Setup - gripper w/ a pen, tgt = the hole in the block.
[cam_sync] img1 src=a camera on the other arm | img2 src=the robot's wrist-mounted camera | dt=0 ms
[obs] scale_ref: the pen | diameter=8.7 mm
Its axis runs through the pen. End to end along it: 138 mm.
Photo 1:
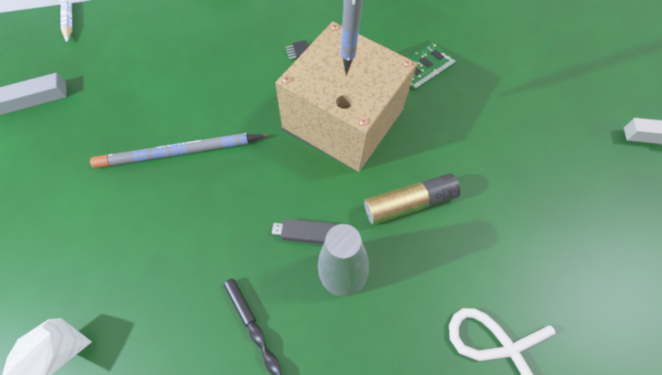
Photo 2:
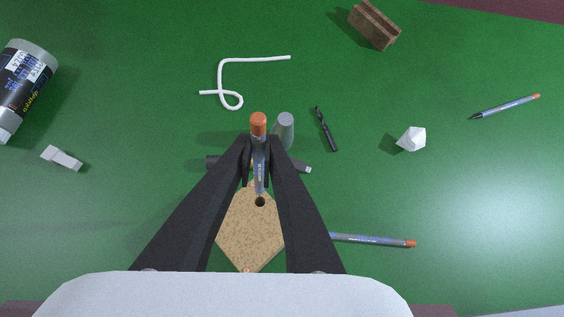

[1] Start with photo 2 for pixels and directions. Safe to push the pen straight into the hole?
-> Yes. It's lined up and straight, so slide it straight in.
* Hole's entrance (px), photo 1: [344, 102]
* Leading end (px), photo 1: [346, 75]
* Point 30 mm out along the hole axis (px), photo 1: [347, 69]
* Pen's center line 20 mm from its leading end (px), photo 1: [348, 50]
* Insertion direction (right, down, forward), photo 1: [-0.03, 0.43, 0.90]
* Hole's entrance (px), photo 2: [260, 201]
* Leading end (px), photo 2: [259, 195]
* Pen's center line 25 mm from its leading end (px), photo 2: [259, 187]
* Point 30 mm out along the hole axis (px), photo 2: [259, 192]
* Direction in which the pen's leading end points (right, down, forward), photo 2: [-0.06, 0.41, 0.91]
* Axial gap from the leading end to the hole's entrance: 24 mm
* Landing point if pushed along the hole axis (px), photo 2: [259, 202]
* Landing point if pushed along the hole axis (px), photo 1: [343, 101]
